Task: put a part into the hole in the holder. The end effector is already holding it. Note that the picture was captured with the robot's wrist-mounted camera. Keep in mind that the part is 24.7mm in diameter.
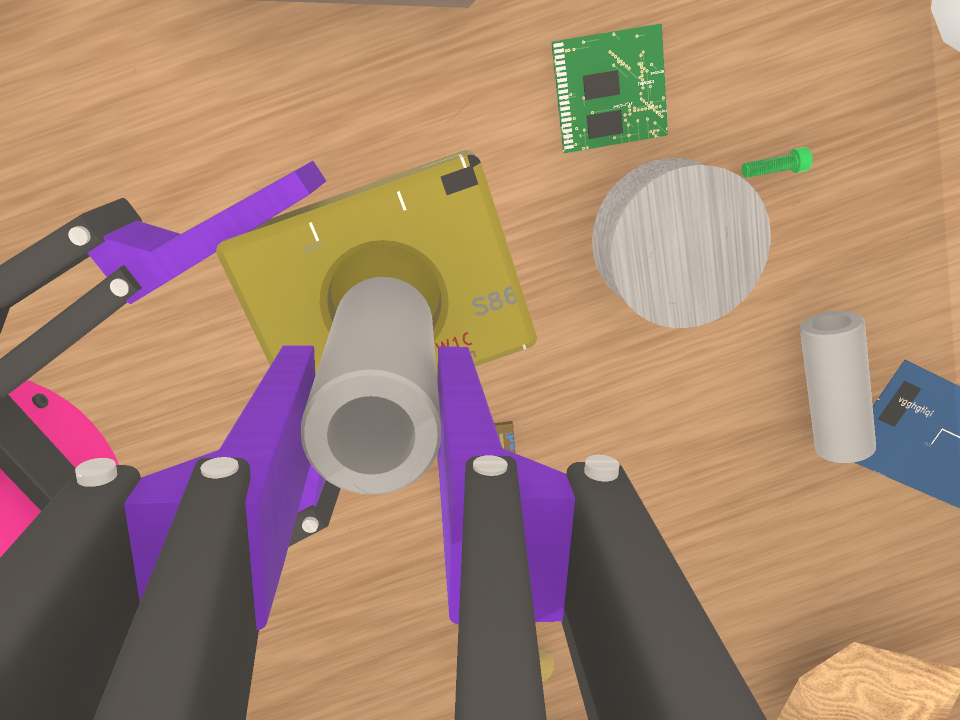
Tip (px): (384, 323)
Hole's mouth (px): (384, 303)
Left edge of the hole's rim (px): (326, 296)
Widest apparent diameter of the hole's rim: 115 px
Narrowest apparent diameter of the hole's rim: 109 px
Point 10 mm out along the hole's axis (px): (383, 315)
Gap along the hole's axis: 1 mm
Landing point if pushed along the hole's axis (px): (384, 322)
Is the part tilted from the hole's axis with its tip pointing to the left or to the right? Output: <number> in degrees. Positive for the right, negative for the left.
0.1
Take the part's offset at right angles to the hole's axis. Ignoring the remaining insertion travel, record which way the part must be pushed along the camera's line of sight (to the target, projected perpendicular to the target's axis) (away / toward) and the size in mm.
Toward, 5 mm
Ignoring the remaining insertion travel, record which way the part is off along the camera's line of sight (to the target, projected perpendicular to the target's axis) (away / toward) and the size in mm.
Away, 5 mm
